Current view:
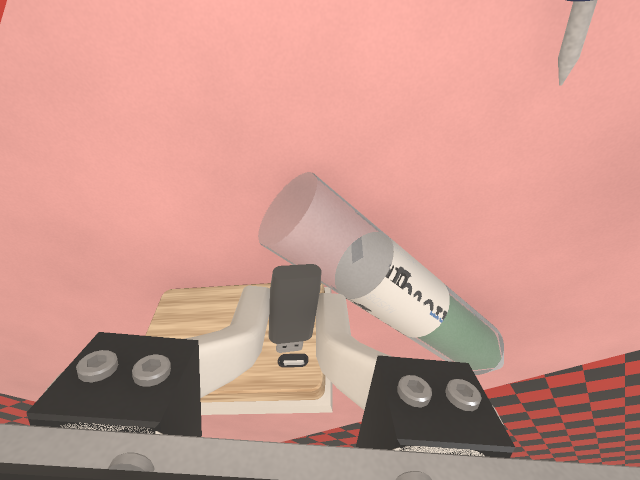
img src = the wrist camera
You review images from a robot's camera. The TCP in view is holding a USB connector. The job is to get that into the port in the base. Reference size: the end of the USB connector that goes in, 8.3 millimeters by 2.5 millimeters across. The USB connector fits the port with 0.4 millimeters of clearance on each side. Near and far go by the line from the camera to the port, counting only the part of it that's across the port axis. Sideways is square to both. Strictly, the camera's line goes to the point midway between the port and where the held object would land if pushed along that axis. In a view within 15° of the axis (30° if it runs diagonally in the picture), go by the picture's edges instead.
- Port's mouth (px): x=293, y=360
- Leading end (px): x=289, y=348
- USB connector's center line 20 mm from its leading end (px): x=293, y=307
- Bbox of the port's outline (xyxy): [279, 355, 306, 365]
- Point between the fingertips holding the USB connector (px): x=294, y=299
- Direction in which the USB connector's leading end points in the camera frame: [-0.12, 0.76, 0.64]
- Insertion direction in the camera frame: [0.12, 0.69, 0.71]
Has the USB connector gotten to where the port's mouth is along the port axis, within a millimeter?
No
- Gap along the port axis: 9.1 mm
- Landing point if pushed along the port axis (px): x=294, y=361
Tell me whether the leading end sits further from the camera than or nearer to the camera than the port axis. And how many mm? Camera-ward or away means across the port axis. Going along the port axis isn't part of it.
Nearer, 0.6 mm
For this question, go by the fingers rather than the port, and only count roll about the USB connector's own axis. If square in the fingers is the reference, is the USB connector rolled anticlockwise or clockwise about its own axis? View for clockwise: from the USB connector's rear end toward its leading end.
Anticlockwise
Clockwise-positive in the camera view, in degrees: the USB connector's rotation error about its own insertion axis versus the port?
-13°
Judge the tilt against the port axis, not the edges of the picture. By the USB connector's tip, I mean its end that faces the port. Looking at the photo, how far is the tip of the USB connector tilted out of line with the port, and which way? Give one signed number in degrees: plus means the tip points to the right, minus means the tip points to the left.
-15°
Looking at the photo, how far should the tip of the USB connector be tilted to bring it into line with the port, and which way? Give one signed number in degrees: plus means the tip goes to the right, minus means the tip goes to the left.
15°
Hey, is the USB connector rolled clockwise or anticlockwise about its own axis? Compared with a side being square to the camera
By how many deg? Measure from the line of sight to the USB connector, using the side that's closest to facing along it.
Anticlockwise, 13°
